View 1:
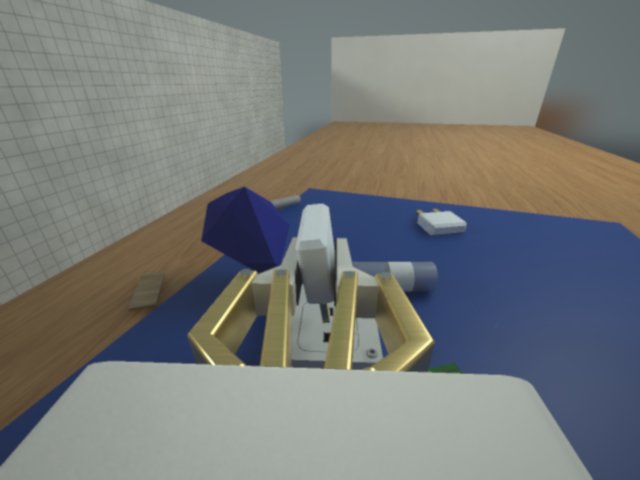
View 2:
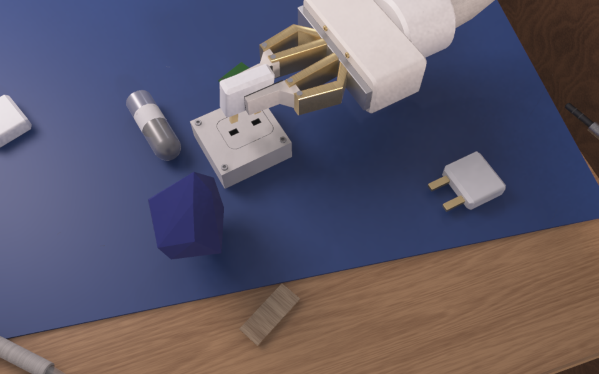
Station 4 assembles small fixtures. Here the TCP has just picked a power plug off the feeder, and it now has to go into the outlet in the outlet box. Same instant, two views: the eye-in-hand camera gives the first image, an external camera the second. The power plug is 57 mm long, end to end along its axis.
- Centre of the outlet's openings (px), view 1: (328, 323)
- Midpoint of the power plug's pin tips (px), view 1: (327, 305)
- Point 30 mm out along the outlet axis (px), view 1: (329, 284)
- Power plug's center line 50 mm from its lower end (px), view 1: (314, 232)
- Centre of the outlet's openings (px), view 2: (245, 127)
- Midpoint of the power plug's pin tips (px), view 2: (245, 116)
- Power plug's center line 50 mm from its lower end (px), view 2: (247, 82)
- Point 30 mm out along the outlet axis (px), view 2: (241, 105)
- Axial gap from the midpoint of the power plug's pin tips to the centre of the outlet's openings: 15.6 mm
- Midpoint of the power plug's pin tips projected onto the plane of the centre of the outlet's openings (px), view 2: (246, 127)
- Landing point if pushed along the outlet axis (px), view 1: (326, 325)
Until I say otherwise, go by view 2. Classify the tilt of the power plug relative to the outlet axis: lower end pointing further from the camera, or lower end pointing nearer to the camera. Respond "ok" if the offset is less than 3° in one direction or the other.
Further
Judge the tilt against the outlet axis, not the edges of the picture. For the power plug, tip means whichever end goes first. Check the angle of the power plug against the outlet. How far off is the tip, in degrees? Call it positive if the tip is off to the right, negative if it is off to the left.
-6°
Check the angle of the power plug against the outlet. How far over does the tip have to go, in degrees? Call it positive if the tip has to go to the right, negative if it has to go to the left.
+6°
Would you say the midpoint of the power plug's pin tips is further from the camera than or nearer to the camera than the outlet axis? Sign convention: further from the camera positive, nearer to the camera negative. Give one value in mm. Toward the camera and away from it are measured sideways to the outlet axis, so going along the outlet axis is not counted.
-0.5
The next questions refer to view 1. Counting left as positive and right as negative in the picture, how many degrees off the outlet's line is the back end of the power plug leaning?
7°
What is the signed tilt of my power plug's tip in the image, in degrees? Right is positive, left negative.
7°
